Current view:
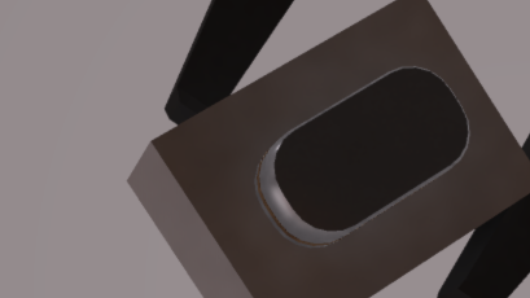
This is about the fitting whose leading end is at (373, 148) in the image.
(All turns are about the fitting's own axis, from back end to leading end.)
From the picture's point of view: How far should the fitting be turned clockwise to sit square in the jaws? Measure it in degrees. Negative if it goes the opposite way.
-24
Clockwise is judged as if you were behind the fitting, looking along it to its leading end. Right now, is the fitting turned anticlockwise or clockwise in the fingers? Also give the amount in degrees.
24° anticlockwise
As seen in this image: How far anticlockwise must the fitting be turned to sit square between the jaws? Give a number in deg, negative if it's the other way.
+24
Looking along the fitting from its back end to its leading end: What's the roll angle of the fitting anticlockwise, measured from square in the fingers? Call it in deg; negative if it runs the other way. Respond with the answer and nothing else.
+24
